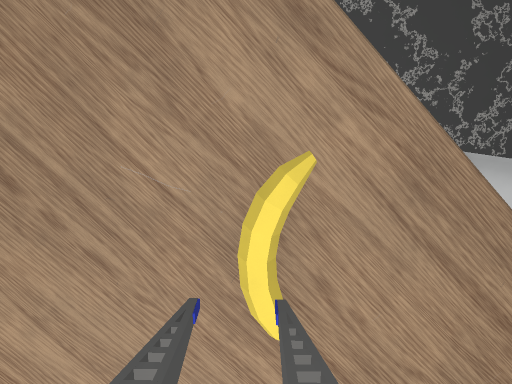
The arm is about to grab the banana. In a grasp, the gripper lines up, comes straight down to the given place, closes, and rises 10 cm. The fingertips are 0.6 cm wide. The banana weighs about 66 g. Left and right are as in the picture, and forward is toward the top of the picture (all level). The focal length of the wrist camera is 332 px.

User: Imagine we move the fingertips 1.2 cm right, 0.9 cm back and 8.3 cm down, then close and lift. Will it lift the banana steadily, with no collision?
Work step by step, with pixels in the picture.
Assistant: Open fingertips: (234, 256) and (284, 257)
Their height above the table: 0.7 cm
Way in: clear.
The fingers overlap it by 1.8 cm from their tips.
Width at the pads: 2.8 cm
Once gripped, the pads press on it about 5° from head-on.
Weight: about 66 g
Center of mass: (268, 256), 0.5 cm horizontally from the middle of where it's gripped
The pads can hold that.
Answer: Yes
